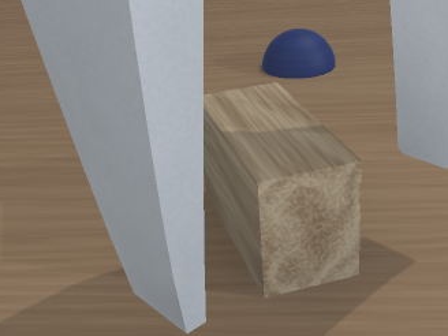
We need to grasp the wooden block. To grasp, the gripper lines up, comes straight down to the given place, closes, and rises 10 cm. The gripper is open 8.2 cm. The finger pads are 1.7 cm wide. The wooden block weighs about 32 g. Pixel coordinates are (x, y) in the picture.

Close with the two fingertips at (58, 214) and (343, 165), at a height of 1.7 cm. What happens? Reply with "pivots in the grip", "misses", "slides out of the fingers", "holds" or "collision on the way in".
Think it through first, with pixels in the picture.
Way in: clear.
The fingers overlap it by 1.7 cm from their tips.
Width at the pads: 2.6 cm
Once gripped, the pads press on it head-on.
Weight: about 32 g
Center of mass: (271, 178), 0.1 cm horizontally from the middle of where it's gripped
The pads can hold that.
Answer: holds
